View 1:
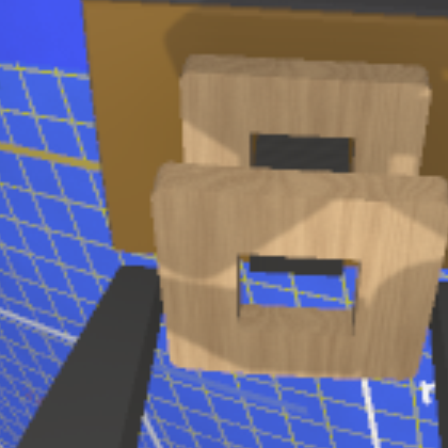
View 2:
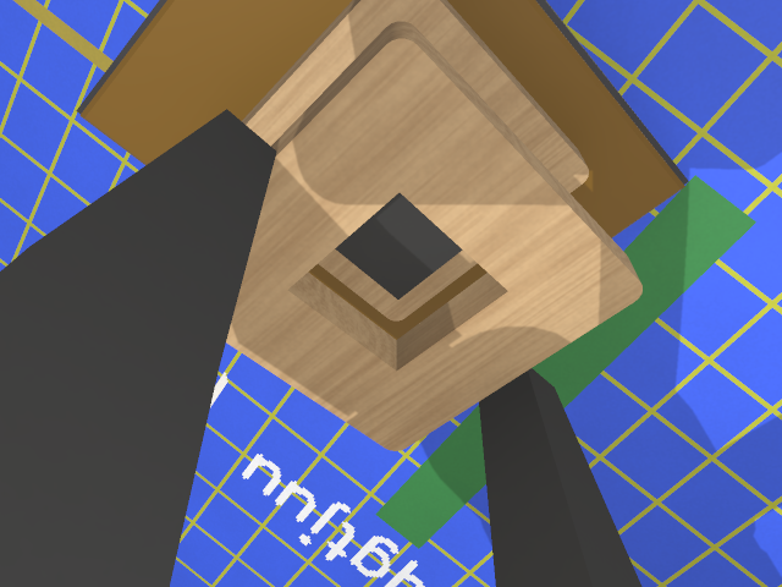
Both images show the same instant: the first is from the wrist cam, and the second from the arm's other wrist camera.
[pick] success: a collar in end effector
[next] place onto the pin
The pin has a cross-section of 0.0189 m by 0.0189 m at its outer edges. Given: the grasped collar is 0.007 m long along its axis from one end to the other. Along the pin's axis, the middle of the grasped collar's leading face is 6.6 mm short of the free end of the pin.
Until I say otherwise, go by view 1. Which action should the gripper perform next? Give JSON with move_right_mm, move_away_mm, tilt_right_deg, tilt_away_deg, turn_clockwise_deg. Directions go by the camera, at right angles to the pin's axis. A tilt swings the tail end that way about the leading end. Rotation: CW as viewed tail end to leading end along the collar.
{"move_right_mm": -0.5, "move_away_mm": -0.9, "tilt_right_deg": 0, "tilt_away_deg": 0, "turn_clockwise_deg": 0}
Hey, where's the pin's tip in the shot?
(297, 241)
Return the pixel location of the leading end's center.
(298, 269)
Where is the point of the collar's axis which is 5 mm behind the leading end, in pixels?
(297, 289)
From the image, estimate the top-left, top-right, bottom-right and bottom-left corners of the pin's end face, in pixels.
(248, 203), (349, 208), (342, 276), (248, 271)
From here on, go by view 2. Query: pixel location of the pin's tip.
(399, 232)
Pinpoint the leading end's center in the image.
(397, 261)
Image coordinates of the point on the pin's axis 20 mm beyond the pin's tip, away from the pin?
(400, 312)
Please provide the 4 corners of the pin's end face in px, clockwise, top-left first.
(313, 231), (400, 152), (485, 232), (398, 300)
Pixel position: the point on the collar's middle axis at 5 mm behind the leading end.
(397, 281)
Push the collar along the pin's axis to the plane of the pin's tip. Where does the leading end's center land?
(397, 237)
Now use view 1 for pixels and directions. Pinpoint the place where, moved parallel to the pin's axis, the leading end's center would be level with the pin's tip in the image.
(299, 245)
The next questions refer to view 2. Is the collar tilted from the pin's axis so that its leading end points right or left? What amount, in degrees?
0°
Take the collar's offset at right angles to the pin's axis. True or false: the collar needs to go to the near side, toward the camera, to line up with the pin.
True
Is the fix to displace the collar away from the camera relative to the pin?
No
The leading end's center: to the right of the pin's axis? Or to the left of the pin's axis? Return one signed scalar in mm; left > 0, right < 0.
0.3
